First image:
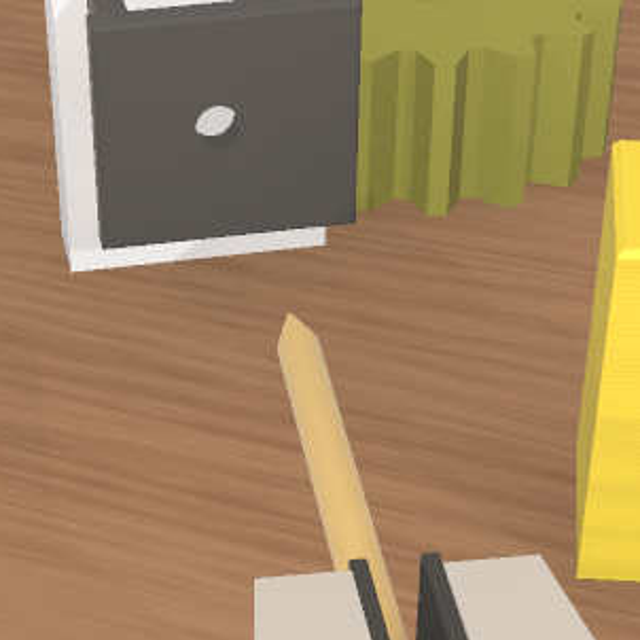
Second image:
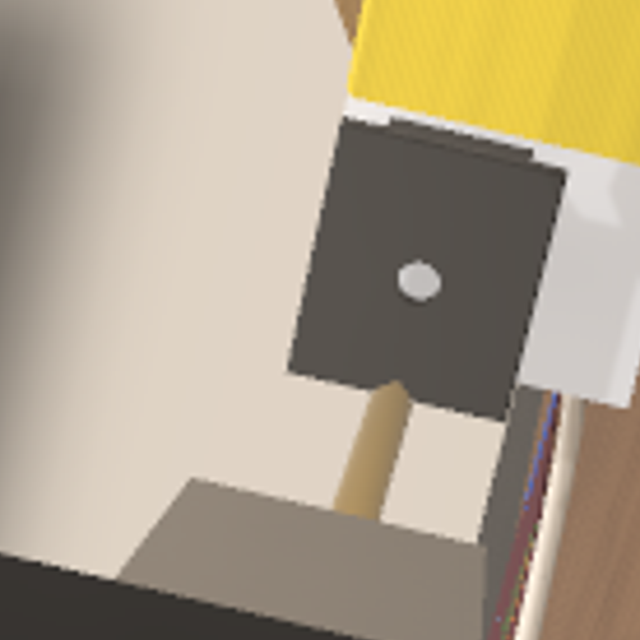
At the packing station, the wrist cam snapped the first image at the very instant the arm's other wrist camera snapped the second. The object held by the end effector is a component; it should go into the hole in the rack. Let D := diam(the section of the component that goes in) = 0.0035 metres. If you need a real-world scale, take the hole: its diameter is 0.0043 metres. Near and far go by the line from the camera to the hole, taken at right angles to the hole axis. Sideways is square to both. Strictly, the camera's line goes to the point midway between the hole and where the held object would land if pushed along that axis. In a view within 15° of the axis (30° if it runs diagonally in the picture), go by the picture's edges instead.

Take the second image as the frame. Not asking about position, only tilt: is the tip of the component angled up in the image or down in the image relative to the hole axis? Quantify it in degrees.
Up, 3°
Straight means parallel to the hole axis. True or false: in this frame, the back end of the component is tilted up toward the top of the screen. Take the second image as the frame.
False
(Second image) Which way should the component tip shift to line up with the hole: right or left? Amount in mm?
Left, 1 mm
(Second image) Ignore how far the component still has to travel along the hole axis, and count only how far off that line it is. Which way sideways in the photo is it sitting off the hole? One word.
right
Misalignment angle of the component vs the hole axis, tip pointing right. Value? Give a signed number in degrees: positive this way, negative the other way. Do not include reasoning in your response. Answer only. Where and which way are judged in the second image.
1
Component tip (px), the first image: (289, 316)
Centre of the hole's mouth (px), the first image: (217, 128)
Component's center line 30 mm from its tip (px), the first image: (345, 517)
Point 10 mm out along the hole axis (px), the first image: (236, 173)
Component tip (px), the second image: (396, 384)
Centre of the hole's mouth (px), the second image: (417, 284)
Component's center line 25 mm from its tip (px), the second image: (360, 498)
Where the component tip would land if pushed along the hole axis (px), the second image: (429, 286)
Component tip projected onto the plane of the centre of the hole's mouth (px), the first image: (219, 139)
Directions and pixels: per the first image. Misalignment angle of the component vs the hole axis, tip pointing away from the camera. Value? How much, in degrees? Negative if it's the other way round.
1
